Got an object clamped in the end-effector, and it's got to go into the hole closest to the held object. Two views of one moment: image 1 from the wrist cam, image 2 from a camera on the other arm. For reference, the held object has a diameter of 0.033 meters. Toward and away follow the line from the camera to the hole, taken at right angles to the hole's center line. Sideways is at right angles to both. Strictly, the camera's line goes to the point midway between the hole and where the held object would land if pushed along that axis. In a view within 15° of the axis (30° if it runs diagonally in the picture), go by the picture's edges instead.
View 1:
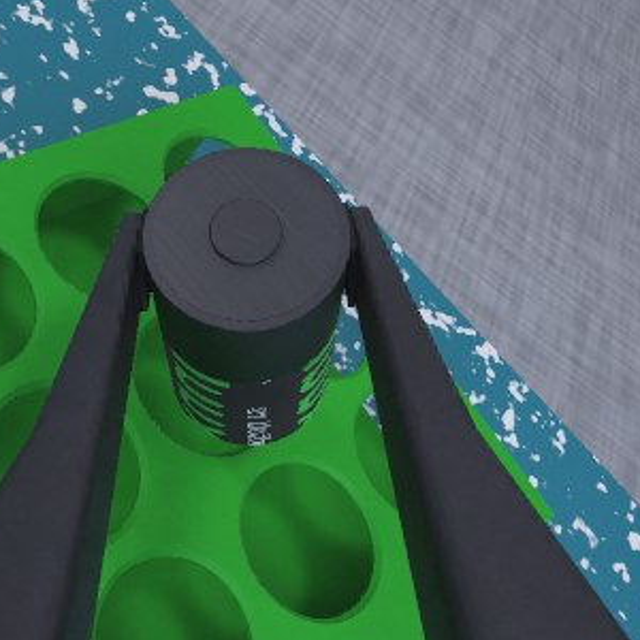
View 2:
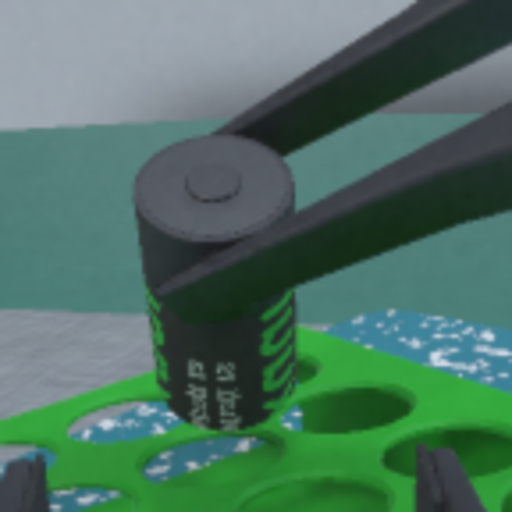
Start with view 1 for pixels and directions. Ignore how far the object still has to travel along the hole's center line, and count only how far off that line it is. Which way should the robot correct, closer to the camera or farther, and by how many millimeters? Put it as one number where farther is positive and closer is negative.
+4.4 mm

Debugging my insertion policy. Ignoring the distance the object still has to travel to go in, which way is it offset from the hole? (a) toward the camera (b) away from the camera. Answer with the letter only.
a

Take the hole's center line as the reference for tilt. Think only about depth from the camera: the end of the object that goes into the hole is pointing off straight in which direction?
Away from the camera

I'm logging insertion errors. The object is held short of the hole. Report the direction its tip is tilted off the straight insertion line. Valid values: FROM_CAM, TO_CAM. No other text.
FROM_CAM
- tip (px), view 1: x=249, y=369
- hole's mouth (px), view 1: x=205, y=379
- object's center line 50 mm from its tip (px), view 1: x=246, y=264
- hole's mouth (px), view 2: x=211, y=455
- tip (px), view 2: x=226, y=377
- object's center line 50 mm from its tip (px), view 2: x=216, y=223
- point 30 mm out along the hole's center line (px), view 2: x=194, y=337
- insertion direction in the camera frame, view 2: [0.15, 0.91, 0.39]
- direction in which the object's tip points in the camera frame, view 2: [0.10, 0.58, 0.81]
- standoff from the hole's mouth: 19.3 mm
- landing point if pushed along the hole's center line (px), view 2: x=236, y=452
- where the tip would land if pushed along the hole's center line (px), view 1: x=206, y=404
